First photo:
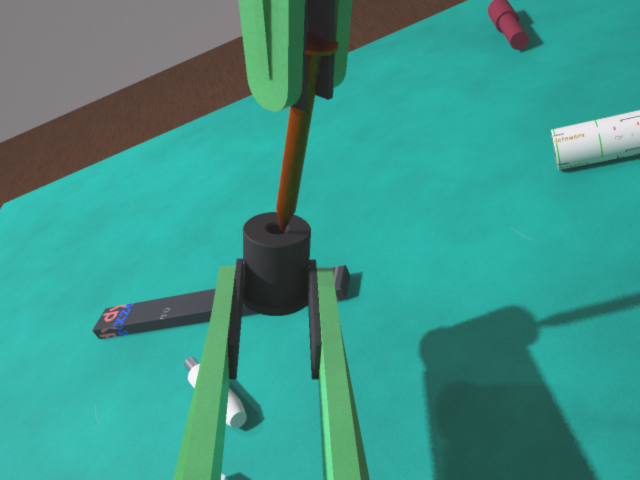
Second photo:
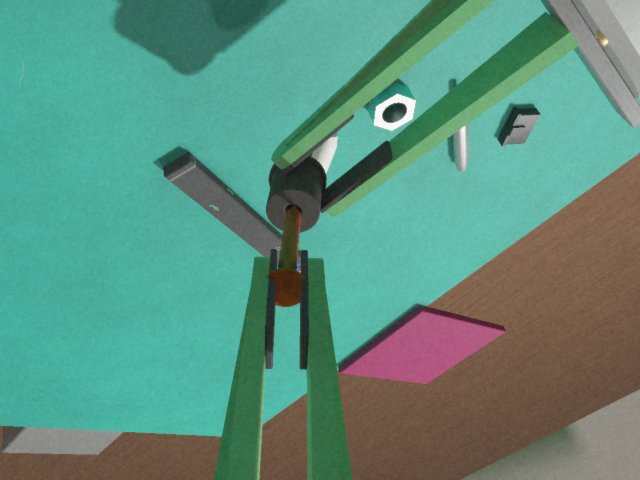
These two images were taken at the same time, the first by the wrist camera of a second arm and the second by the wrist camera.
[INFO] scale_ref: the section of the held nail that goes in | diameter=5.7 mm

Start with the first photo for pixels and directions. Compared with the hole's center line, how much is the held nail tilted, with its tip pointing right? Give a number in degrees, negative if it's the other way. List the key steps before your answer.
Tip at [282, 231]
50 mm back along its center line: [306, 74]
If it were straight, that would be at [286, 61]
The difference has a component of 20.0 px right
At about 4.07 px/mm, that's 20.0 / 4.07 = 4.9 mm
Its back end leans asin(4.9 / 50) = 6° that way, so its tip points left
=> -6
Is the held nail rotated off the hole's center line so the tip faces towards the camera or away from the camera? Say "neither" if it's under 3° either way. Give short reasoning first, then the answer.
If it were straight, the held nail would be seen about 59° from end-on
It's seen about 50° from end-on
Its back end leans 59 - 50 = 9° towards the camera, so its tip points away from the camera
=> away
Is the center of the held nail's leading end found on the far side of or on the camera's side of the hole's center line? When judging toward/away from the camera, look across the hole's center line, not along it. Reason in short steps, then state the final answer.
The first photo: tip at [282, 231], hole at [277, 228]
The second photo: tip at [294, 206], hole at [292, 211]
Let g be the gap along the axis, d the offset away from the first photo's camera, and s the offset to the right in the first photo
s ≈ 1.6 mm
In the first photo it looks -0.9 mm out along the axis: 0.86 g + 0.52 d = -0.9
In the second photo it looks 0.1 mm across the axis (right is positive): -0.63 d - 0.78 s = 0.1
Solving: g = 0.2 mm, d = -2.1 mm
=> camera's side
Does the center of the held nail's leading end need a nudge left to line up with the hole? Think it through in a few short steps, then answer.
Tip at [282, 231], hole at [277, 228]
Gap along the axis ≈ 0.2 mm
Pushed straight in, it lands at [282, 231]
Its miss has a component of 5.5 px right
Scale that way ≈ 3.38 px/mm
Offset = 5.5 / 3.38 = 1.6 mm
=> yes
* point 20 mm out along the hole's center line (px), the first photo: [278, 166]
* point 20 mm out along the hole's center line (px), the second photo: [287, 244]
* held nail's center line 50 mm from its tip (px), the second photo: [286, 273]
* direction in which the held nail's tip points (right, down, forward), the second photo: [0.00, -0.45, 0.89]
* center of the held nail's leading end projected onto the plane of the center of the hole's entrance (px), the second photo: [294, 205]
